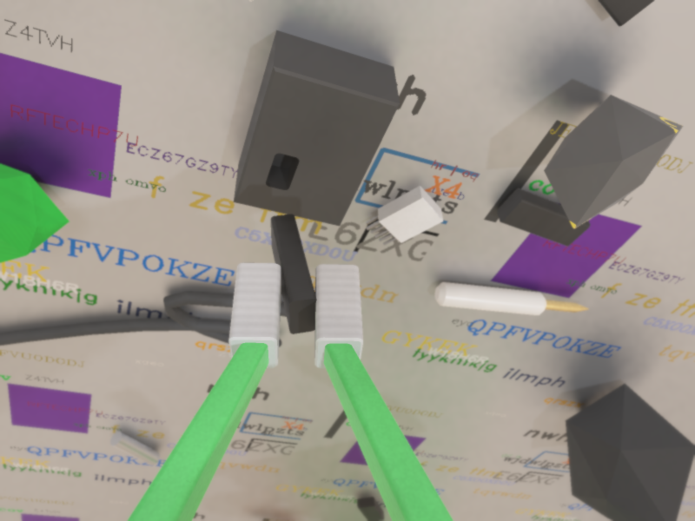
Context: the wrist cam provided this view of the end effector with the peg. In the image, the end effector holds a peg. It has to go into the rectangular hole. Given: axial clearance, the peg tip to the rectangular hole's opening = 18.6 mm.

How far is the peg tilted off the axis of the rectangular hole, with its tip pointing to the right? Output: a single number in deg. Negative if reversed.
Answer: -11

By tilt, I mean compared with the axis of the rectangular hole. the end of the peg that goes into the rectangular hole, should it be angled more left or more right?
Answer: right

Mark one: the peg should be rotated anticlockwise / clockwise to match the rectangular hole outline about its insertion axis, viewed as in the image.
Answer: clockwise

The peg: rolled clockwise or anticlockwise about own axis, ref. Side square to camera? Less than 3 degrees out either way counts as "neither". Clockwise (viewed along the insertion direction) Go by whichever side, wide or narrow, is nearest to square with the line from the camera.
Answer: Clockwise

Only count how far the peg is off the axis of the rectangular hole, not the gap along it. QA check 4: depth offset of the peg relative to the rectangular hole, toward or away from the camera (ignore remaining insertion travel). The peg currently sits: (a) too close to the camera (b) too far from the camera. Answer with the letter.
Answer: b

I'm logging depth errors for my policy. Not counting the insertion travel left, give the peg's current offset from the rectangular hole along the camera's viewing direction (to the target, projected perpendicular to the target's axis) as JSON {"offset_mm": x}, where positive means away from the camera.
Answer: {"offset_mm": 5.0}

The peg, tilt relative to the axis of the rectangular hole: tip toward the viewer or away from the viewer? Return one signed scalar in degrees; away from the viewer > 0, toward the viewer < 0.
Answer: 4
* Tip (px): (283, 232)
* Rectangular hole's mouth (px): (282, 172)
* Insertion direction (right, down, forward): [-0.04, -0.75, 0.66]
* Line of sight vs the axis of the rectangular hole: 40 degrees
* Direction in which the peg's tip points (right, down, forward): [-0.23, -0.70, 0.67]
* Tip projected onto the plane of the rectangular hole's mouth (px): (285, 185)
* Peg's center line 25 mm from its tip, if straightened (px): (279, 306)
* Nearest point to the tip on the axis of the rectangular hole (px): (279, 218)
